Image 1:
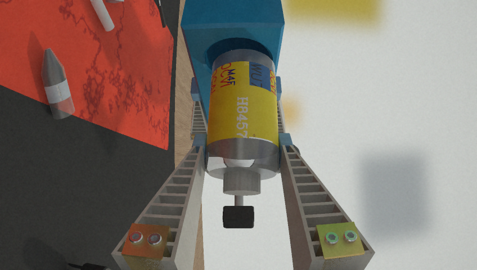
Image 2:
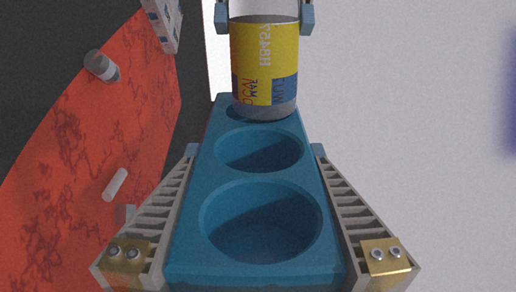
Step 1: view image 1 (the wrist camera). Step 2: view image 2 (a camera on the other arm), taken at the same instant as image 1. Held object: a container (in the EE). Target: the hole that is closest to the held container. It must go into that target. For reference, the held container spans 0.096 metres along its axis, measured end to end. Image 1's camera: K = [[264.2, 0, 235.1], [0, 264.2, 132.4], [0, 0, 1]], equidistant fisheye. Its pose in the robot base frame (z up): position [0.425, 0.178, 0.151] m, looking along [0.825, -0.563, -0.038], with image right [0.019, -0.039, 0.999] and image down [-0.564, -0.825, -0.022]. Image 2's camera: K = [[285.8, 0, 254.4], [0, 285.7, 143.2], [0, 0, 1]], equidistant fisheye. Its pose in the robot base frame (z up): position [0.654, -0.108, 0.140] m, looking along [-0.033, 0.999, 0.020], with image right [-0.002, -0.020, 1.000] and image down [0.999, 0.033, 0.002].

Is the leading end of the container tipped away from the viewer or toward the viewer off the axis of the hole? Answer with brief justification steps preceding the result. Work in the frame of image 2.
If it were straight, the container would be seen about 67° from end-on
It's seen about 65° from end-on
Its back end leans 67 - 65 = 2° toward the viewer, so its leading end points away from the viewer
Final answer: away

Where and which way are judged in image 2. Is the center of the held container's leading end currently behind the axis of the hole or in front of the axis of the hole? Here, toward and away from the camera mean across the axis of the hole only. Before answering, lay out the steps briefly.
Image 2: leading end at (264, 107), hole at (258, 108)
Image 1: leading end at (243, 66), hole at (237, 61)
Let g be the gap along the axis, d the offset away from image 2's camera, and s the offset to the right in image 2
s ≈ 4.8 mm
In image 2 it looks 0.7 mm out along the axis: 0.92 g + 0.4 d = 0.7
In image 1 it looks 3.8 mm out along the axis: 0.78 g - 0.62 d = 3.8
Solving: g = 2.2 mm, d = -3.3 mm
Final answer: in front
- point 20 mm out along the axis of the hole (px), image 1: (237, 83)
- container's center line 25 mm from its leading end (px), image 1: (243, 94)
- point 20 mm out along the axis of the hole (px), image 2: (258, 83)
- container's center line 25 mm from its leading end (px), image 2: (264, 76)
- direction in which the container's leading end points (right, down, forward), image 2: [0.02, 0.84, 0.54]
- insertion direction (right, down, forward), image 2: [0.00, 0.86, 0.51]
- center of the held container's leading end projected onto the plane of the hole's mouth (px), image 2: (264, 109)
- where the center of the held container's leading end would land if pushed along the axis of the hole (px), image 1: (243, 64)

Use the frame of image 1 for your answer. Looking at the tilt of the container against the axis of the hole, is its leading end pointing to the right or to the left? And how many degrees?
1° right

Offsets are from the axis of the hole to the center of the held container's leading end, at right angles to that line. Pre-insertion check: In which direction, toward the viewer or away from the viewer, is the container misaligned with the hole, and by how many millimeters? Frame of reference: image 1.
Away from the viewer, 3.4 mm

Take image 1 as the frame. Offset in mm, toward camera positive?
-3.4 mm
